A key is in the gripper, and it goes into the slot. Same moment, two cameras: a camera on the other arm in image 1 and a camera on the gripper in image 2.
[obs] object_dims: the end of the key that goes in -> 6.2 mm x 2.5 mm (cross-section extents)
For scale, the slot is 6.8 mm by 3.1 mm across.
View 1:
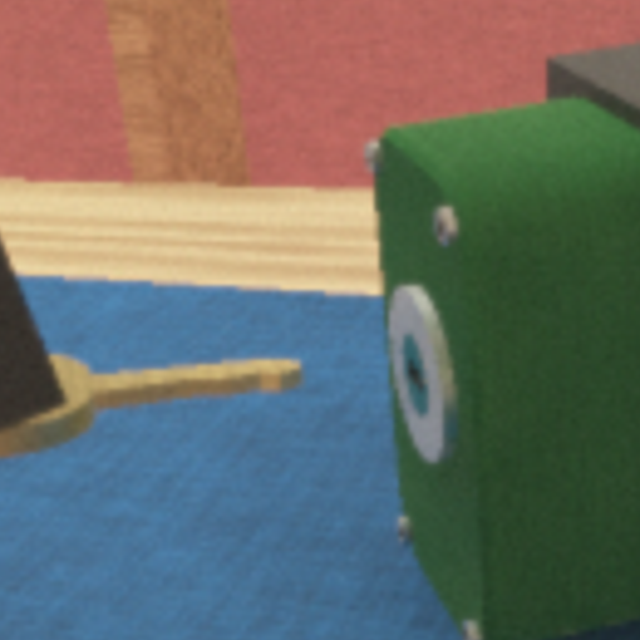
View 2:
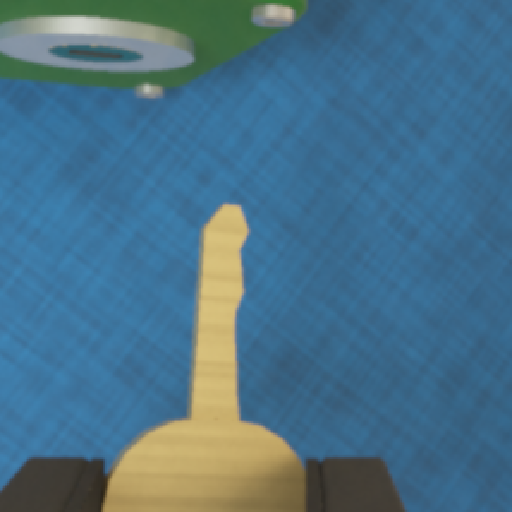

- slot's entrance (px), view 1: (415, 375)
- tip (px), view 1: (301, 373)
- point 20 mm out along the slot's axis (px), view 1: (278, 401)
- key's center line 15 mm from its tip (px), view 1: (183, 384)
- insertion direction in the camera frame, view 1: [0.96, -0.20, 0.20]
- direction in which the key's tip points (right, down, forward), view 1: [0.98, -0.11, 0.18]
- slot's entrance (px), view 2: (95, 53)
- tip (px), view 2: (229, 206)
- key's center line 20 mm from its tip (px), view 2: (217, 367)
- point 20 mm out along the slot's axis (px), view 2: (89, 208)
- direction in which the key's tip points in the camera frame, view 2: [0.06, -0.99, 0.11]
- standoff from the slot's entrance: 19.4 mm
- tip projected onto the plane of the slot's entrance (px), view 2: (235, 51)
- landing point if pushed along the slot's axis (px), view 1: (445, 346)
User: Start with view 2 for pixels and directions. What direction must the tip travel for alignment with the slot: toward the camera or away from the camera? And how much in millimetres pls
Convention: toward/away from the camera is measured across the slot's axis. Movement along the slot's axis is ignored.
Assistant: 6.9 mm away
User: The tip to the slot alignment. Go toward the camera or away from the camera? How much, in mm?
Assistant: 6.9 mm away
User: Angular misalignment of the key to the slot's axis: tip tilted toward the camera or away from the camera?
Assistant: away
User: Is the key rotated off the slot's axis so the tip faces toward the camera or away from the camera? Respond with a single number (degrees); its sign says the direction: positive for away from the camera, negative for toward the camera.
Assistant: 4.9
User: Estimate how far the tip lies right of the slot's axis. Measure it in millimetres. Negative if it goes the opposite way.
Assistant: 17.5
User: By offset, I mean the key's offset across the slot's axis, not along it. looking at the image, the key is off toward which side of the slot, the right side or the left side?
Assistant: the right side
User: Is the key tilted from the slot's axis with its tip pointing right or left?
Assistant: right
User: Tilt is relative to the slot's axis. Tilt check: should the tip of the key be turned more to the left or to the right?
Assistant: left
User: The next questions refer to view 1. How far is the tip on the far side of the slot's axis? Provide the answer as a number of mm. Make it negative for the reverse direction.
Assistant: -18.6
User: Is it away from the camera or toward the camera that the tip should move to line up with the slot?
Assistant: away
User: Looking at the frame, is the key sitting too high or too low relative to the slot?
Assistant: Too high
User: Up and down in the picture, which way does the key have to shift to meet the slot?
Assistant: Down
